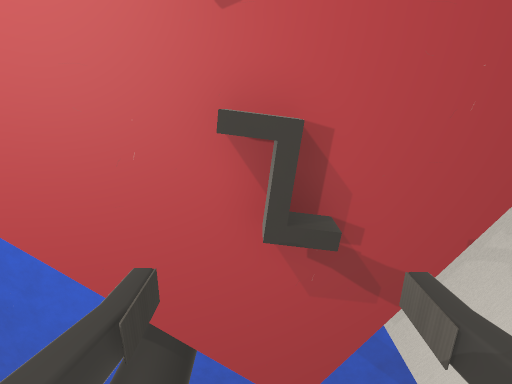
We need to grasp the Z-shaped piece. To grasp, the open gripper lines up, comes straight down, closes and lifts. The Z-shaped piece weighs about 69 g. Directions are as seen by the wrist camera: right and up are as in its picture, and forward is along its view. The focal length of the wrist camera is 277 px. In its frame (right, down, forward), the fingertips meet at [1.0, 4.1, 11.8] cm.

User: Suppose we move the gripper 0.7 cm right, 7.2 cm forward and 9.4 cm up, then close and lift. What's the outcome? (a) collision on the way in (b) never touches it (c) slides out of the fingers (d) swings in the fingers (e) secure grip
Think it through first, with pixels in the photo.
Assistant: Open fingertips: [205, 114] and [356, 115]
Their height above the table: 1.2 cm
Way in: clear.
The fingers overlap it by 1.9 cm from their tips.
Width at the pads: 5.5 cm
Once gripped, the pads press on it about 5° from head-on.
Weight: about 69 g
Center of mass: [280, 179], 4.6 cm horizontally from the middle of where it's gripped
The pads can hold that.
Answer: e

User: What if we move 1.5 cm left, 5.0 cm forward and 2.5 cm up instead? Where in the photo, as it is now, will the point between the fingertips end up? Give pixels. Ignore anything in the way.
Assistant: [247, 217]

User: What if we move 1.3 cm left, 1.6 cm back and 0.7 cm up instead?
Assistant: [247, 281]

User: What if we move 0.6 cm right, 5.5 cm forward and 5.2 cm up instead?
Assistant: [281, 174]

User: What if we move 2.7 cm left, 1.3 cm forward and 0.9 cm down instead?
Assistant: [220, 295]
